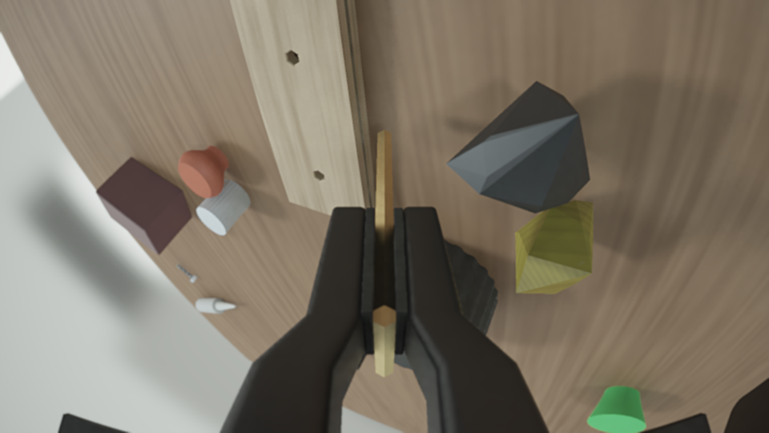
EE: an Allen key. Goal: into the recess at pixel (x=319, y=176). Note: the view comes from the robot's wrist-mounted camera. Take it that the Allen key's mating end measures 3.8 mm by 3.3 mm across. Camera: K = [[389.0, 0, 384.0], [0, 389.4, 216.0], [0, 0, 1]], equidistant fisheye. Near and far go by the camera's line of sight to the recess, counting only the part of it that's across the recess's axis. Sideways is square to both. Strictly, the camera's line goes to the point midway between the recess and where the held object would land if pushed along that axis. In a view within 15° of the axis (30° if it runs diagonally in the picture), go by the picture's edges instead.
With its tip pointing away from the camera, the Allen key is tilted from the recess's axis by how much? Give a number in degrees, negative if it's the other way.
+19
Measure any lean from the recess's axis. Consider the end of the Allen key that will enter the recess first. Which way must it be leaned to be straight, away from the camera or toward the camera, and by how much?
Toward the camera, 19°
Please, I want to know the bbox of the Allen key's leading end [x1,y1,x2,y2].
[377, 129, 391, 141]
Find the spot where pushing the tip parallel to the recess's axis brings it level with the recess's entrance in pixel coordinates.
x=389, y=129
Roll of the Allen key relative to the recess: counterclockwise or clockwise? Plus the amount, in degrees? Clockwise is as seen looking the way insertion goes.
Can't tell exactly from this view: probably between 14° clockwise and 17° counterclockwise. A closer look or another angle would help.
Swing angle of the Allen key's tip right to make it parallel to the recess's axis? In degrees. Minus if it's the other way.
+18
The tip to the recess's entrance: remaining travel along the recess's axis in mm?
2.6 mm
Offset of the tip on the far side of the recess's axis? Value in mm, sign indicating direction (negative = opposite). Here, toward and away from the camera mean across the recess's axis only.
-34.4
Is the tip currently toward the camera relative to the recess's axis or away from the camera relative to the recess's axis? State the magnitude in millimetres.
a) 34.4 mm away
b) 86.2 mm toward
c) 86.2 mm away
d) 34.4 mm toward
d
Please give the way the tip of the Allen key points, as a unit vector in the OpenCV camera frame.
[0.00, -0.70, 0.71]
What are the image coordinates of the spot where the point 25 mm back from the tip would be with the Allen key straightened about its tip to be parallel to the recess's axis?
x=331, y=205
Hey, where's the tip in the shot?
x=384, y=135
